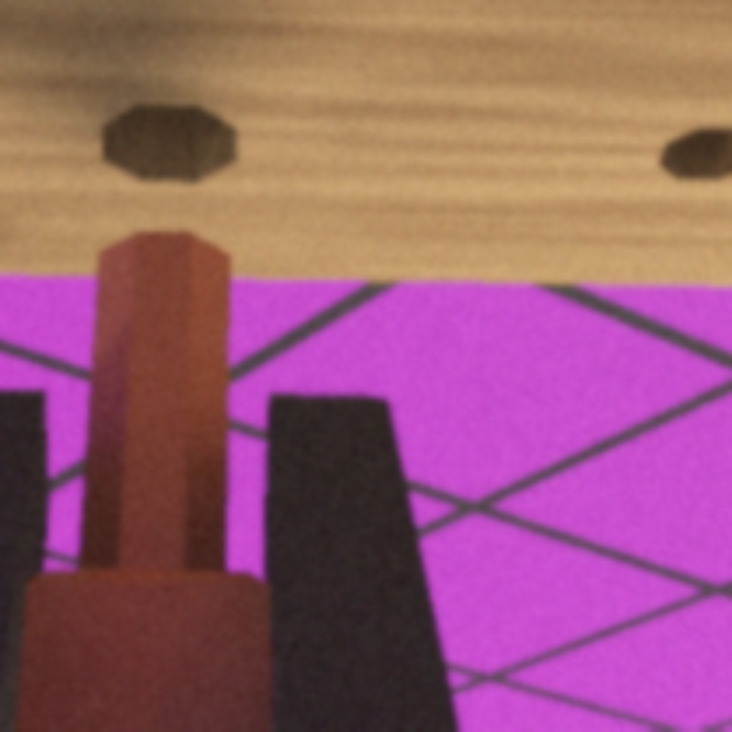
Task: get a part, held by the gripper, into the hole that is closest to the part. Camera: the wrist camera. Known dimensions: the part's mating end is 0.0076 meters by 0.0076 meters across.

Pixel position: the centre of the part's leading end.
(165, 263)
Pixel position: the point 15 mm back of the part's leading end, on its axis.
(155, 517)
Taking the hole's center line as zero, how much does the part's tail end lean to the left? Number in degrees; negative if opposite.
0
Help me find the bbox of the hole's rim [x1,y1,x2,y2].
[99, 105, 237, 183]
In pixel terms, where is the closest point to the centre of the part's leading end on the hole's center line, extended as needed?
(164, 262)
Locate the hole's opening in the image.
(168, 145)
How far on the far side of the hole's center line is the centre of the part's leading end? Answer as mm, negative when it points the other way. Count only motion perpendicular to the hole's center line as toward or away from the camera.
0
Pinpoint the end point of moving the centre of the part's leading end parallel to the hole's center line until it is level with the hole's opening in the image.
(169, 146)
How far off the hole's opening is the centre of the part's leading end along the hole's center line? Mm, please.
8 mm
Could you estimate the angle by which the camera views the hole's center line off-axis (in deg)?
56
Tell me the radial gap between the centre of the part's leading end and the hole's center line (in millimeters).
0
